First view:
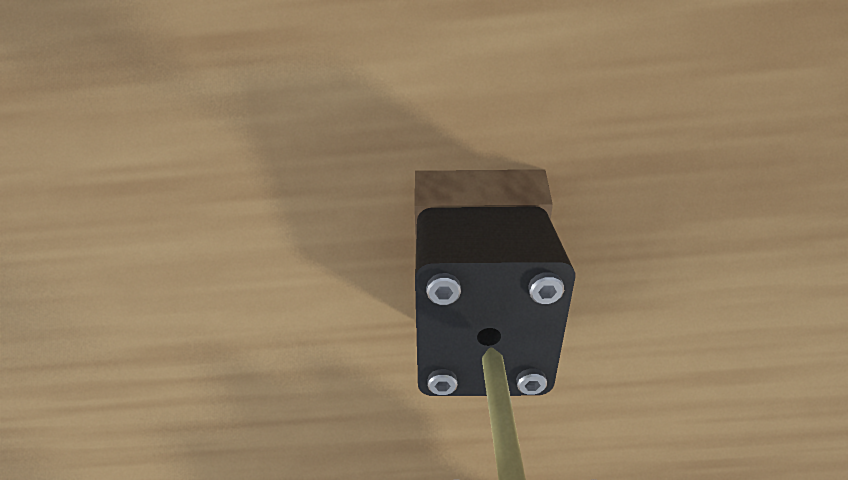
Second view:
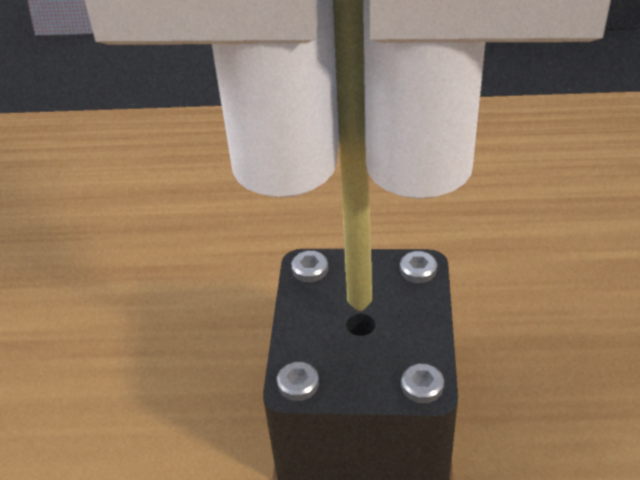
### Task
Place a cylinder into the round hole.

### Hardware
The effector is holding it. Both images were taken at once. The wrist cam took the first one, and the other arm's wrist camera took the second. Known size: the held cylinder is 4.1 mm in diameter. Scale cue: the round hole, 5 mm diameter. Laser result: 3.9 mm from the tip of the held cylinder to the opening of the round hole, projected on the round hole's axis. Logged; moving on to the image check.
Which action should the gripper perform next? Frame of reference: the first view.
It's lined up and straight, so slide it straight in.
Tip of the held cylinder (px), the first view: (491, 349)
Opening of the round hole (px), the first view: (489, 336)
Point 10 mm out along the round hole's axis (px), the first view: (495, 373)
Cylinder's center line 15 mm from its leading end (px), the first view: (501, 412)
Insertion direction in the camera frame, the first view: [0.00, -0.52, 0.85]
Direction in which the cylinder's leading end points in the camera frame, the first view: [0.01, -0.52, 0.86]
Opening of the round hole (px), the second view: (360, 324)
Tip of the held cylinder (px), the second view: (359, 308)
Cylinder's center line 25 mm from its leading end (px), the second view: (355, 192)
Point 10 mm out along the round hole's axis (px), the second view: (359, 283)
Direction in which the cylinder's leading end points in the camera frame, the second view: [0.05, 0.73, 0.68]
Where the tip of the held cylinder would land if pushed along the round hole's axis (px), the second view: (360, 323)
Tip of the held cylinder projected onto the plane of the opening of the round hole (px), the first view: (488, 336)
